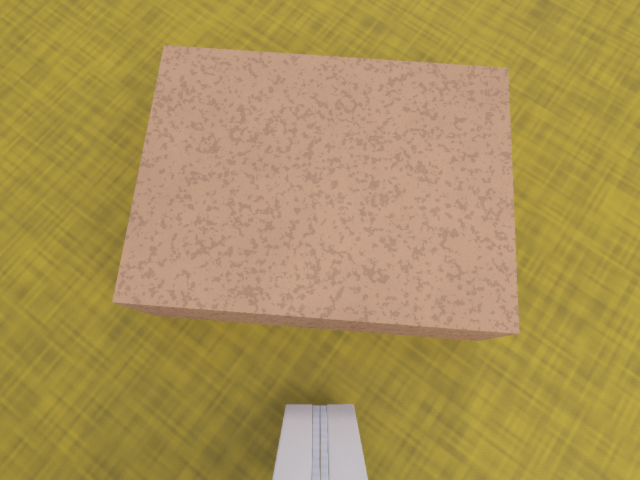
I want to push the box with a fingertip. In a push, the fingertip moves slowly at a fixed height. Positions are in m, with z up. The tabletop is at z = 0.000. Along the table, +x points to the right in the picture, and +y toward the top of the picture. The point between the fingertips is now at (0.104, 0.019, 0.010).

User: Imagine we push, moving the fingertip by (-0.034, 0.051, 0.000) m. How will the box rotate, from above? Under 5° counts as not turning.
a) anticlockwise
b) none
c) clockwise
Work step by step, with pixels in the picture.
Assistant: The push goes from (319, 422) to (232, 282).
In the picture, it goes mostly up.
The center of mass is at (324, 196). Projected to the push's height, it's at (324, 205).
The push's line passes left of the center of mass.
Pushing up, left of the center of mass, turns it clockwise.
Answer: c

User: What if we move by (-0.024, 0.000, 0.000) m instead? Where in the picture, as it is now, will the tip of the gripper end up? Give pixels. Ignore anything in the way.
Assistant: (251, 421)

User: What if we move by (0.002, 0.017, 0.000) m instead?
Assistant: (325, 372)
